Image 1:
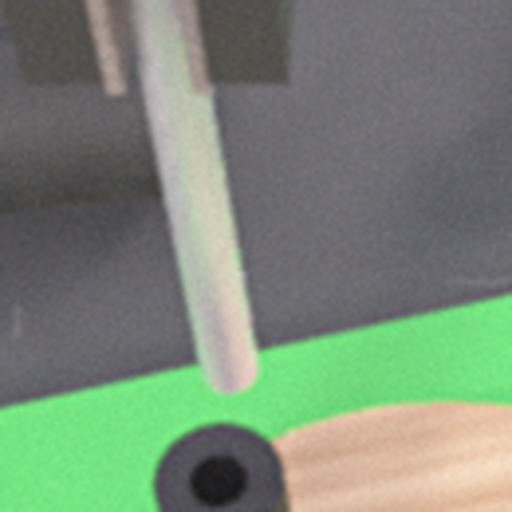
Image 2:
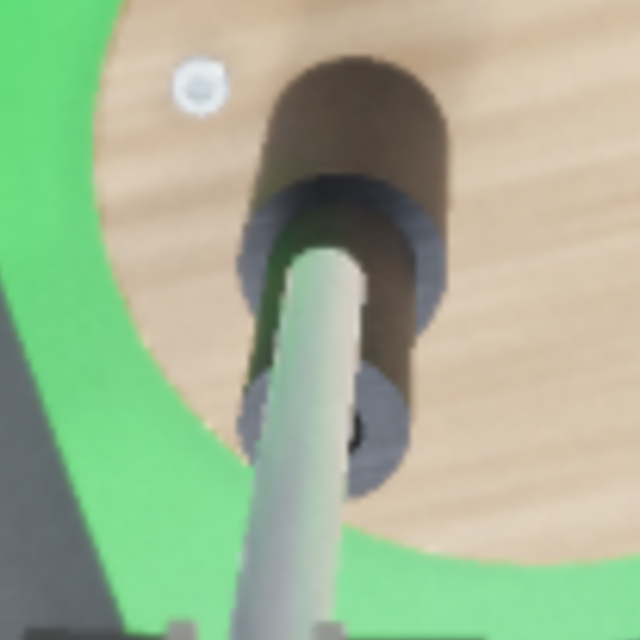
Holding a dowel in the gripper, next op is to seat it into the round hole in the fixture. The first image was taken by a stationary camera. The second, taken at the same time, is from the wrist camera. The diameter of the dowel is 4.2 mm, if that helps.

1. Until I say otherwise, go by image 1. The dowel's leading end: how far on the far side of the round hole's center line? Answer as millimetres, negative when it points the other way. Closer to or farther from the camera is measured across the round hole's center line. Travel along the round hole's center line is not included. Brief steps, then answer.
Image 1: tip at (230,369), round hole at (218,480)
Image 2: tip at (325,283), round hole at (324,429)
Let g be the gap along the axis, d the offset away from image 1's camera, and s the offset to the right in image 1
s ≈ 2.5 mm
In image 1 it looks 8.0 mm out along the axis: 0.47 g + 0.88 d - 0.01 s = 8.0
In image 2 it looks -8.1 mm out along the axis: 0.48 g - 0.82 d - 0.31 s = -8.1
Solving: g = 0.2 mm, d = 9.0 mm
=> 9.0

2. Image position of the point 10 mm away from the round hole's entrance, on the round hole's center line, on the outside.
(204,415)

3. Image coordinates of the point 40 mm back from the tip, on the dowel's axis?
(171,62)

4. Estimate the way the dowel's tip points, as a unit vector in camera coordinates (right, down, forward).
[0.03, 0.60, 0.80]

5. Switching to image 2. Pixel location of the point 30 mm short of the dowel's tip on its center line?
(287,572)

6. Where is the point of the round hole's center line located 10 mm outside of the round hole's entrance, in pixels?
(313,519)

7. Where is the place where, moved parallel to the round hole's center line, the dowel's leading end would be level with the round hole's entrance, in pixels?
(325,282)

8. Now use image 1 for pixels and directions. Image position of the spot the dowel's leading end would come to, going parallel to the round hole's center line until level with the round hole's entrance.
(230,370)

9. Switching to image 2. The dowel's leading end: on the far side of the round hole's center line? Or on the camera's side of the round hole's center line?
Camera's side

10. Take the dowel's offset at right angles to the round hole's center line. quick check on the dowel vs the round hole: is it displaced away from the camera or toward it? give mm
toward the camera, 9.3 mm
